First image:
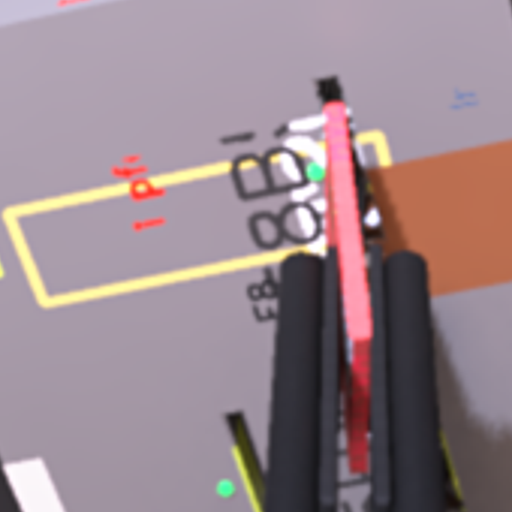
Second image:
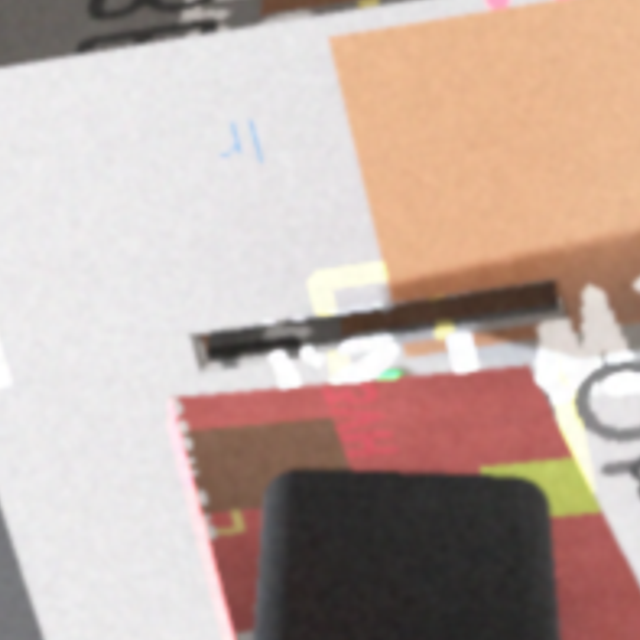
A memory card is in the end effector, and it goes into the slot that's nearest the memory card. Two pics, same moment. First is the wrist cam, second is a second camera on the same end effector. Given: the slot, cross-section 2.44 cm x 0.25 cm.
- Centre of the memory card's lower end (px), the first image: (333, 174)
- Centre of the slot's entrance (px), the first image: (350, 163)
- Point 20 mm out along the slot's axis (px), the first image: (350, 265)
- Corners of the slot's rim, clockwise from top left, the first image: (316, 82), (336, 78), (383, 240), (364, 244)
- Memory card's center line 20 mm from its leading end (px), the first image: (349, 312)
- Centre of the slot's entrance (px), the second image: (378, 326)
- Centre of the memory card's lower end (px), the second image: (351, 392)
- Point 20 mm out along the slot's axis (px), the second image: (367, 527)
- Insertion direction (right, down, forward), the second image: [0.04, -0.41, 0.91]
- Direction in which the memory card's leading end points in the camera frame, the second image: [-0.21, -0.32, 0.92]
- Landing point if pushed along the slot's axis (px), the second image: (353, 350)
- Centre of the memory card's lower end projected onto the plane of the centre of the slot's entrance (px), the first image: (334, 153)
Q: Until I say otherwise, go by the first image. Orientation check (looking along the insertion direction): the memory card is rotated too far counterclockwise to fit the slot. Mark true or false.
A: False
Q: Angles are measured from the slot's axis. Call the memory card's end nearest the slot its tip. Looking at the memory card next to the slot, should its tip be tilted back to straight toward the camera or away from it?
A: Its tip should be tilted back away from the camera.
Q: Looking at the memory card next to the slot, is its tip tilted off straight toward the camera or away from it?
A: Its tip is tilted off toward the camera.
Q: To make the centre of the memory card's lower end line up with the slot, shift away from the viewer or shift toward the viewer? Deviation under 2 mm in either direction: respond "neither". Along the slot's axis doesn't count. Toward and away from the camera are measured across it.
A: neither
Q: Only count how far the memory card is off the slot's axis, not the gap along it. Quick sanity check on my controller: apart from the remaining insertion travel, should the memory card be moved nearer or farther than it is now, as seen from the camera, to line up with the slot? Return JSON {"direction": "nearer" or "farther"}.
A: {"direction": "farther"}
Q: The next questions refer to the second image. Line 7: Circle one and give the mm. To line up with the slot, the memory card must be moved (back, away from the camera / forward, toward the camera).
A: Forward, toward the camera, 2 mm
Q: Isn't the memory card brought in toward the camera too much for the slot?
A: No
